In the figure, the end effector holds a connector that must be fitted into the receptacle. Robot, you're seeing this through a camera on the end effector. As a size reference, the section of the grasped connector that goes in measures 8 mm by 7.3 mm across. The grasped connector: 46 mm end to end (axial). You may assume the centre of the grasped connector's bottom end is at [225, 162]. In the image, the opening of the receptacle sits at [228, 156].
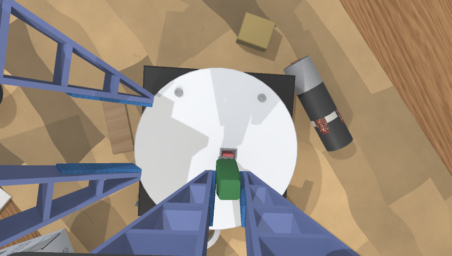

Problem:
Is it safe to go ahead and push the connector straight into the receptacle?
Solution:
No. Tilt the connector's back end 4 deg up in the image, pivoting on its tip. Roll it 2 deg clockwise, as seen from its back end. Move the connector 1.9 mm right and 3.4 mm up in the image. Then push it straight in.
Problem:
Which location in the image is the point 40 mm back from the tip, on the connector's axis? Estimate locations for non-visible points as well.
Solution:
[228, 185]
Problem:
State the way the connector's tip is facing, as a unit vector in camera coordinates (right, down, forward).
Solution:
[-0.05, -0.14, 0.99]
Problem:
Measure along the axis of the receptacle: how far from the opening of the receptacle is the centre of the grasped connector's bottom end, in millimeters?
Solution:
Can't tell exactly when looking along the axis: about 0 to 8 mm. A side view would settle it.
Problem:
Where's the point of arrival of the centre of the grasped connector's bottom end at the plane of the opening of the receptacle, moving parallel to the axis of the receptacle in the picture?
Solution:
[224, 162]
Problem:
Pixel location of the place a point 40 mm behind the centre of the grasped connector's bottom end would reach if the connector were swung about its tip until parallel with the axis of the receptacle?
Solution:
[229, 180]
